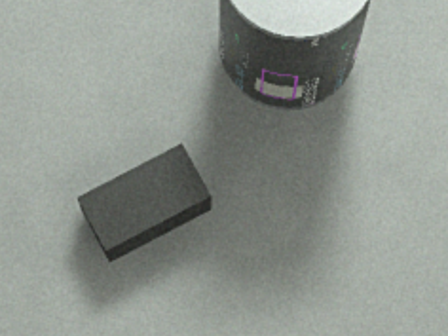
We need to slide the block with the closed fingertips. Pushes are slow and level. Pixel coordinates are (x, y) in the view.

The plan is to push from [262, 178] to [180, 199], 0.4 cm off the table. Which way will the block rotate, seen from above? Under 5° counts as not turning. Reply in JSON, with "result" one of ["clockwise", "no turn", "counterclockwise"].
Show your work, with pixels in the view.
In the view, it goes mostly left.
The center of mass is at [145, 203]. Projected to the push's height, it's at [146, 208].
The push's line passes through the center of mass.
Pushing left, through the center of mass, slides it with almost no turn.
Answer: {"result": "no turn"}
